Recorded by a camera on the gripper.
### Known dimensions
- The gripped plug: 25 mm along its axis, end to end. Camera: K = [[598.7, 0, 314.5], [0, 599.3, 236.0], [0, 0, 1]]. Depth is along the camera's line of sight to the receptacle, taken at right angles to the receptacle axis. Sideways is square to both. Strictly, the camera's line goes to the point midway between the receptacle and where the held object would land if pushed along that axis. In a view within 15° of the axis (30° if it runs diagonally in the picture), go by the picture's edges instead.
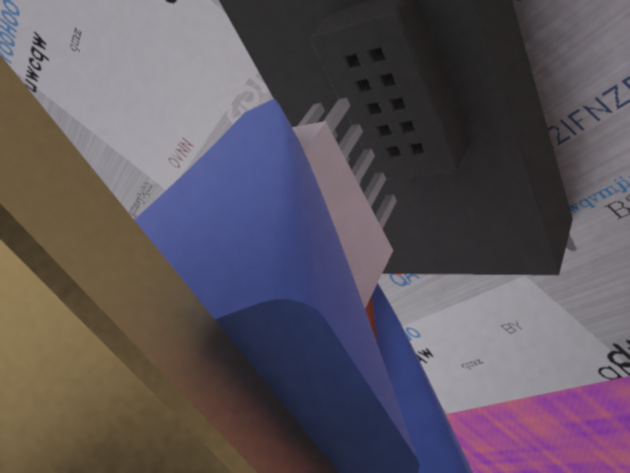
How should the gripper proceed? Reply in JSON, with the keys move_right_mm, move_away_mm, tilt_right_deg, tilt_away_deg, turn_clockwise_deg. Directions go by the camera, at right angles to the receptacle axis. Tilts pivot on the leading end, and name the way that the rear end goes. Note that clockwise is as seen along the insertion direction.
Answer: {"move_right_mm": 0.0, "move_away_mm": -0.1, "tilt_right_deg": 0, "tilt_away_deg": 0, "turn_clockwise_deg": 0}
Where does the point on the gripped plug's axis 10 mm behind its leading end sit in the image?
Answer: [333, 192]
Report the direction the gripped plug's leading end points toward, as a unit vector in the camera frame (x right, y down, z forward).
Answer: [0.42, -0.70, 0.58]
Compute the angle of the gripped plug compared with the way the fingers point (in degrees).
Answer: 28
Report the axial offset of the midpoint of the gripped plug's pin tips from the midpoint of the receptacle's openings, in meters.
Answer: 0.0143
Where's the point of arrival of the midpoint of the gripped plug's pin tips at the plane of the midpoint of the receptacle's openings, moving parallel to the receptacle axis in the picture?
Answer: [386, 107]
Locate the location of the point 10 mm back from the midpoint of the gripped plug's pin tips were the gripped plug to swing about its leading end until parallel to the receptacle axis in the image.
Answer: [333, 192]
